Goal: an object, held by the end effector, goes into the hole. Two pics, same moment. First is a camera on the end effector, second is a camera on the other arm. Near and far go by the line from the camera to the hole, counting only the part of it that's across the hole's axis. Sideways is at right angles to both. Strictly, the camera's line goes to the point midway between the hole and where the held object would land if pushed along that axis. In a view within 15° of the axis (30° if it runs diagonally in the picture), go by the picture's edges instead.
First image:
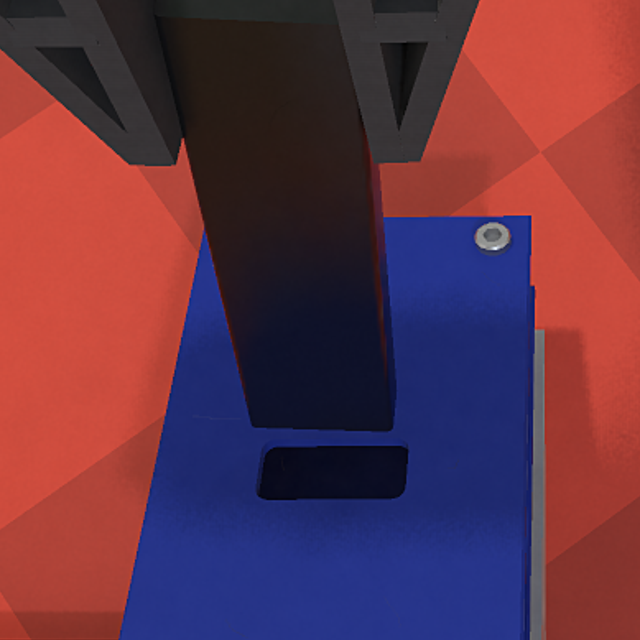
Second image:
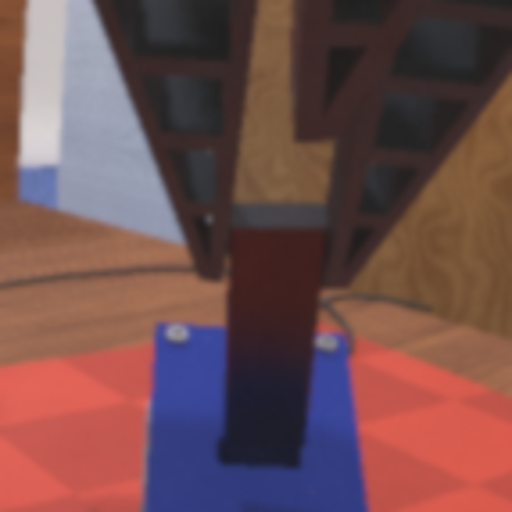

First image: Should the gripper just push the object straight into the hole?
Not yet. Tilt the object's tail end 5° to the left, pivoting on its tip. Shift the object 1 mm to the left and 3 mm toward the viewer. Then push it straight in.
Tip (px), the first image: (324, 405)
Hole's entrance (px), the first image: (332, 468)
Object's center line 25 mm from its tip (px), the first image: (303, 269)
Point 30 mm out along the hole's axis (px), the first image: (288, 328)
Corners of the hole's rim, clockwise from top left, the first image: (263, 439), (409, 438), (404, 498), (253, 500)
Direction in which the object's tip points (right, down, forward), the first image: [-0.05, 0.60, 0.80]
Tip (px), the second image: (264, 434)
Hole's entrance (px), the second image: (259, 451)
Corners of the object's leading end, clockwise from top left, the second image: (223, 421), (303, 421), (305, 447), (223, 447)
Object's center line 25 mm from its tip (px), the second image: (269, 353)
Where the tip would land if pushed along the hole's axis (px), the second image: (259, 463)
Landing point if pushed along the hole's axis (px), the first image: (336, 445)
